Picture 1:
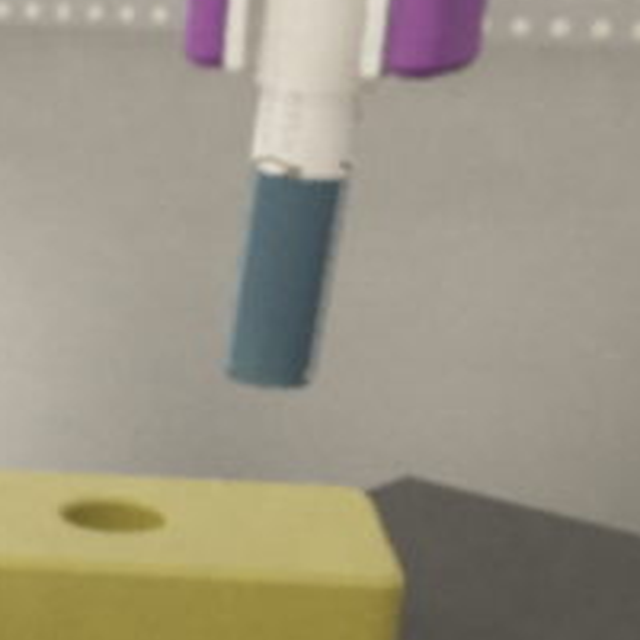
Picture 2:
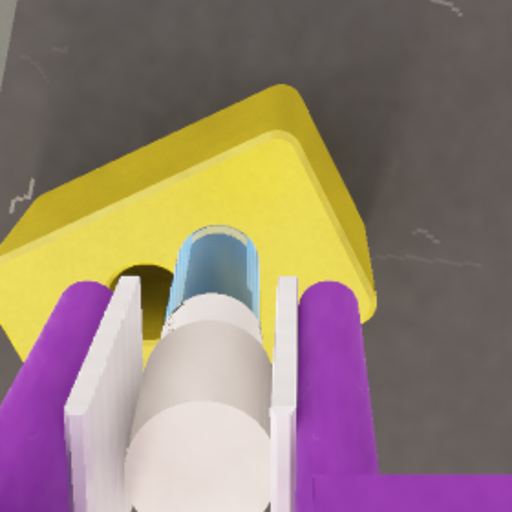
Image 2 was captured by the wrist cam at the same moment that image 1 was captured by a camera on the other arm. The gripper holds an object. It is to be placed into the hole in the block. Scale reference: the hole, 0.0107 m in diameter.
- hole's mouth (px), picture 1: (113, 513)
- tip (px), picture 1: (266, 378)
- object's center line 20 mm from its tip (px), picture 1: (299, 178)
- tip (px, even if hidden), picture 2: (218, 260)
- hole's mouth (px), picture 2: (146, 304)
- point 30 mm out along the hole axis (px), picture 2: (101, 433)
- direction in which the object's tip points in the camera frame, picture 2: [-0.05, -0.19, 0.98]
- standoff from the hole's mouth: 13.3 mm
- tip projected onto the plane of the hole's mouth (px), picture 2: (226, 219)
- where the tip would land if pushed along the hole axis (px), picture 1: (254, 503)
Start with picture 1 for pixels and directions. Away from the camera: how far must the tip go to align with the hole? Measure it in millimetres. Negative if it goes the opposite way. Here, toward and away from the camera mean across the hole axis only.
-6.7
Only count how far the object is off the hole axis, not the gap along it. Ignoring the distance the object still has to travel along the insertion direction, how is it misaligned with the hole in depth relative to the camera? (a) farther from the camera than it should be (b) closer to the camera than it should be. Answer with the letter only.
a
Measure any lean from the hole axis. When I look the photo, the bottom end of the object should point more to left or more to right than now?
right
